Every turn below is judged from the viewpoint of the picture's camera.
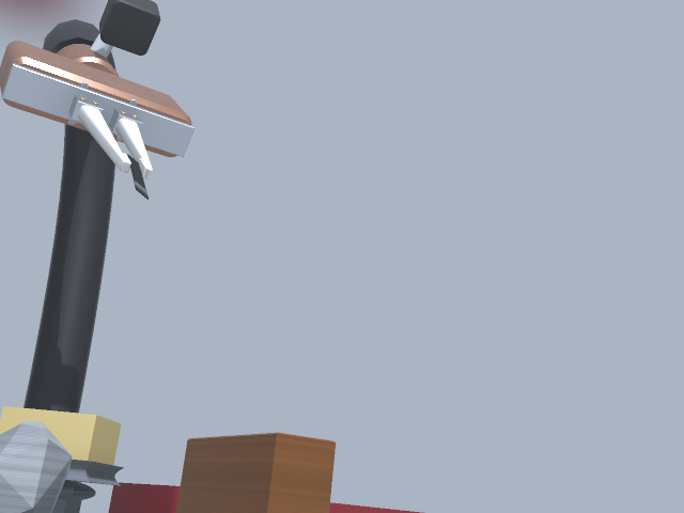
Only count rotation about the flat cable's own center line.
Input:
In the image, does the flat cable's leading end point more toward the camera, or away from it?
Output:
Toward

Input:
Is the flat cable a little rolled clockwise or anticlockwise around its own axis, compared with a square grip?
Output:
Clockwise
